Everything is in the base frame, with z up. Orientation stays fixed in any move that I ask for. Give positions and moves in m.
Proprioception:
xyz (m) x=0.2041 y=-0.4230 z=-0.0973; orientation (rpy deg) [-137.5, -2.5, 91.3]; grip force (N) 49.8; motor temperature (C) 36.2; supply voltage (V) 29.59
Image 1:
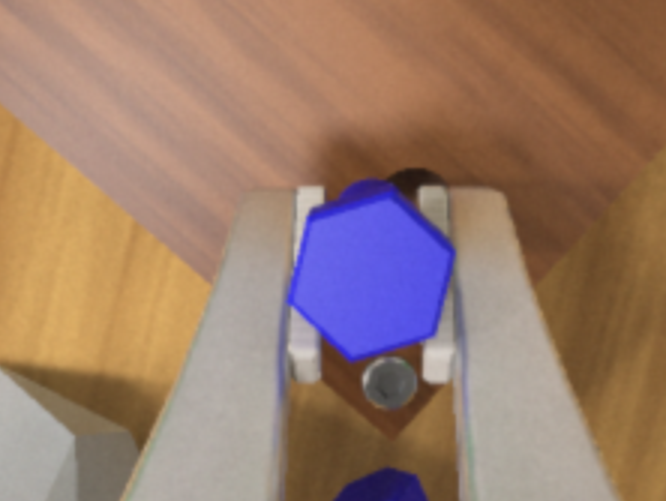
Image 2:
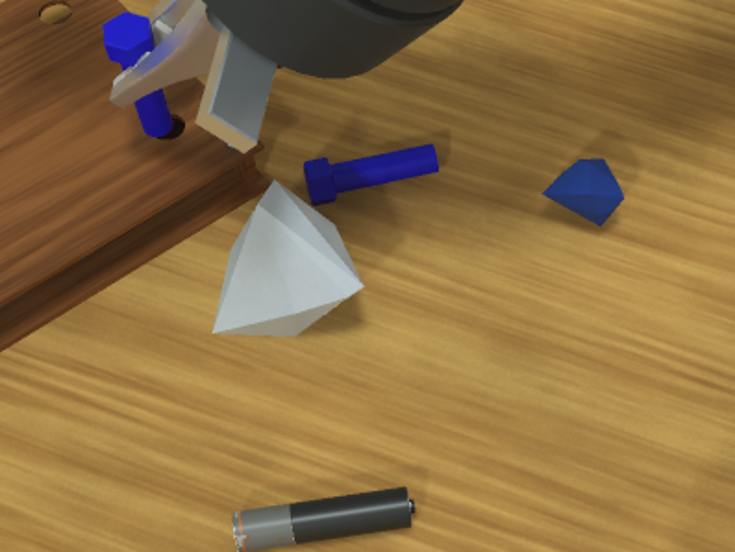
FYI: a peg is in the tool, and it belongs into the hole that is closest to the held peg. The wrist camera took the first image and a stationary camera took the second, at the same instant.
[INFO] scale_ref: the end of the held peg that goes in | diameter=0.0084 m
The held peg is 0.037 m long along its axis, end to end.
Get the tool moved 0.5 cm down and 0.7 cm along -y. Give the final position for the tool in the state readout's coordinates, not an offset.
x=0.2041 y=-0.4300 z=-0.1023
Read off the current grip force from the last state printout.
49.8 N
